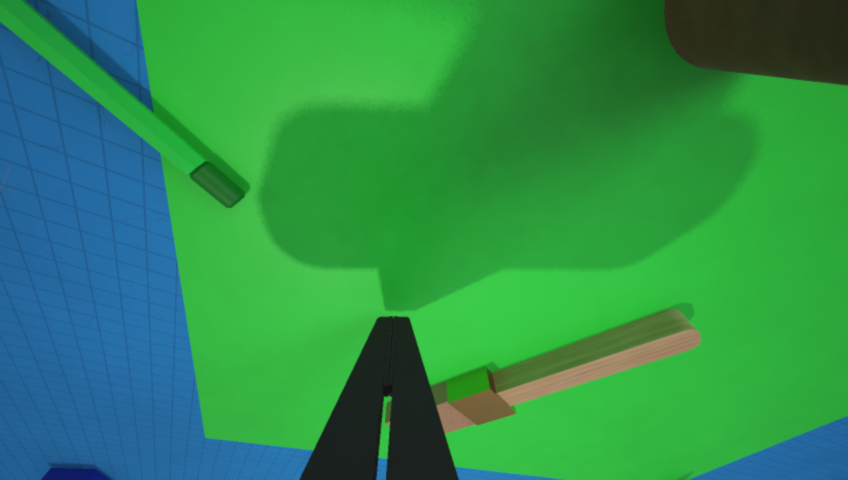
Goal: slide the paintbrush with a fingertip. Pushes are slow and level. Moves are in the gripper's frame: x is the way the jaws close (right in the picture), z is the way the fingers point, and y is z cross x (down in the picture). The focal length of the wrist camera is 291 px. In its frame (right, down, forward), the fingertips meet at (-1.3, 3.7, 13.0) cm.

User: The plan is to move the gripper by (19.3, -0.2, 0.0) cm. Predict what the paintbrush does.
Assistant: It slides along with almost no turn.

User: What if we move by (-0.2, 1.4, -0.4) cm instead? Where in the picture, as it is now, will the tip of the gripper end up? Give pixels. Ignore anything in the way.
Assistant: (389, 348)
